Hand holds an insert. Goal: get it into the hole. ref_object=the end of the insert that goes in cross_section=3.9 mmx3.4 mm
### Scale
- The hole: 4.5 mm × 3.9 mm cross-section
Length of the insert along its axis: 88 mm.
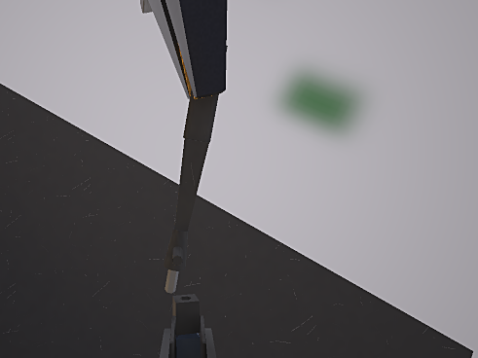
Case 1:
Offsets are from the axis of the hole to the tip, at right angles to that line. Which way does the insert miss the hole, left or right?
left

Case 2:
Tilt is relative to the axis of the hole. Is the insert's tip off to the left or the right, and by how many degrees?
The left, 10.7°

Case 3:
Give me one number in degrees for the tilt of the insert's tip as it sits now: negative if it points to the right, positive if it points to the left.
+10.7°

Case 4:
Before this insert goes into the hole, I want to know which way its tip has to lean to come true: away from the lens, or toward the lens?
Toward the lens

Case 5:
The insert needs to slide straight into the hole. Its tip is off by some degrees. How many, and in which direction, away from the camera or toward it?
13.2 degrees, away from the camera.
